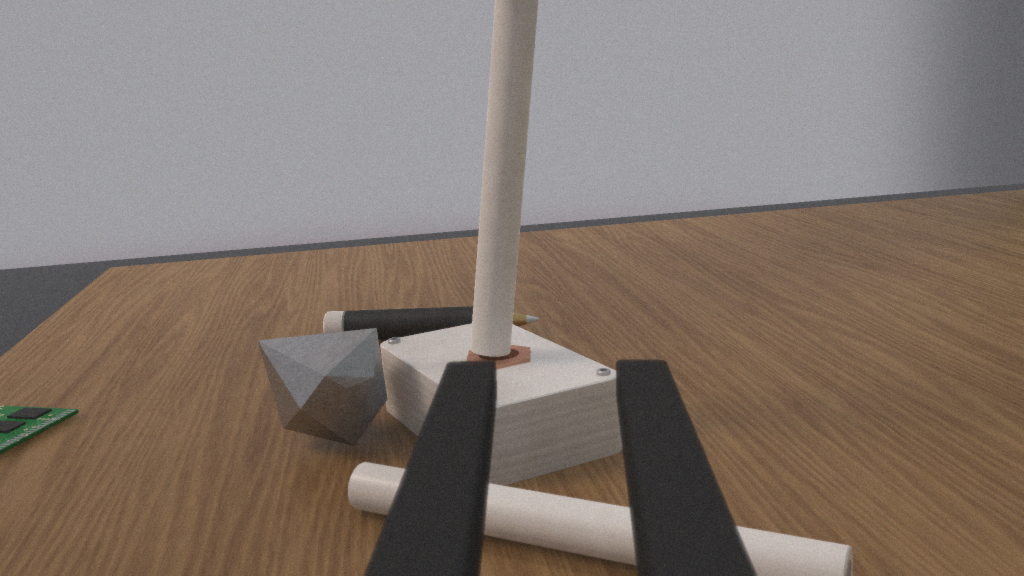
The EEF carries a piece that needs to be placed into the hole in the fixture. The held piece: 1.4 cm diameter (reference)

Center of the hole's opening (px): [498, 353]
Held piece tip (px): [490, 350]
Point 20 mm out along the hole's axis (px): [495, 299]
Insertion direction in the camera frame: [0.06, 0.97, 0.23]
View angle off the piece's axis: 74°
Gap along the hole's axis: 2.1 mm
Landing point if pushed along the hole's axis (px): [490, 356]
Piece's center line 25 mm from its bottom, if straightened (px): [485, 281]

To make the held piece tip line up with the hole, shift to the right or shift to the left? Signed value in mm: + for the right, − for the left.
3.0

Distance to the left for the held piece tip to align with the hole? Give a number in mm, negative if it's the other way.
-3.0

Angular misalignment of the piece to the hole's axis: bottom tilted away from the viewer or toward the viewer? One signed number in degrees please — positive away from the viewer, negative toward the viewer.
-1

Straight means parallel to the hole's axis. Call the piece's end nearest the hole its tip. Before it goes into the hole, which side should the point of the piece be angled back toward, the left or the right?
It should be angled back toward the right.

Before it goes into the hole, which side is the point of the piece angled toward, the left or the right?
It's angled toward the left.

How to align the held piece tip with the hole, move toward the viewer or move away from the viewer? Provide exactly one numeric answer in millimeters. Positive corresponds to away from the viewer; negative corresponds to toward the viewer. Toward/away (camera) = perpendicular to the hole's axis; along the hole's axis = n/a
2.1
